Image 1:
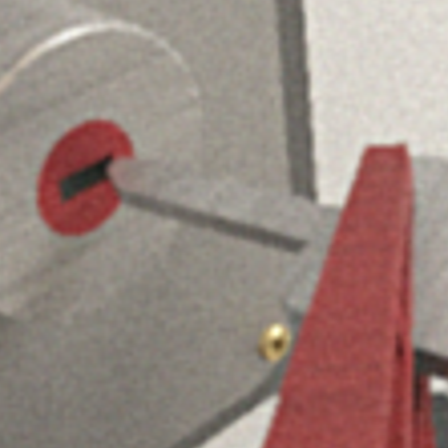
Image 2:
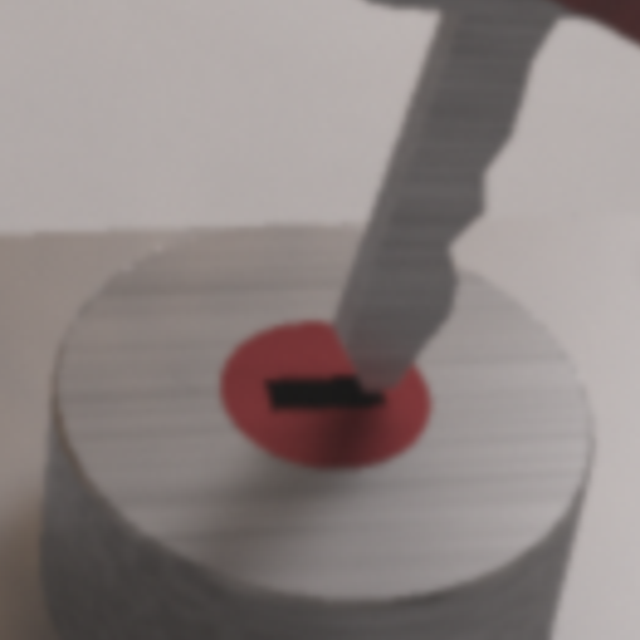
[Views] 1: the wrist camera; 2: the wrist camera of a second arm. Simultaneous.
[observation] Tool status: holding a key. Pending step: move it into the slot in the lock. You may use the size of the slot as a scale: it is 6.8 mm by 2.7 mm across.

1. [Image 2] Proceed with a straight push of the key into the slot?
No. Swing the key's rear end 8 degrees left and 4 degrees toward the camera, pivoting on its tip. Twist it 8 degrees clockwise, as seen from its rear end. Shift the key 2.5 mm left and 0.7 mm toward the camera. Then push it straight in.
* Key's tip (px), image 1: [115, 172]
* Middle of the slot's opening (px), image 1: [86, 178]
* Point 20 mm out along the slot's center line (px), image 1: [233, 245]
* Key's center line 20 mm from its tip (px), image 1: [285, 218]
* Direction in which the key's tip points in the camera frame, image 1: [-0.89, -0.21, 0.40]
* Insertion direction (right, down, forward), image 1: [-0.81, -0.30, 0.51]
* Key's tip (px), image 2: [373, 377]
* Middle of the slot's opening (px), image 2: [325, 393]
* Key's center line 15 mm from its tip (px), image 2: [451, 162]
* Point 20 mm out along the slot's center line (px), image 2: [370, 105]
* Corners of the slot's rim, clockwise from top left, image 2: [263, 379], [378, 373], [388, 407], [271, 413]
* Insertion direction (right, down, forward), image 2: [-0.11, 0.84, 0.53]
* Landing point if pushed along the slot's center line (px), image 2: [370, 392]
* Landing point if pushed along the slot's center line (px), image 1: [107, 168]
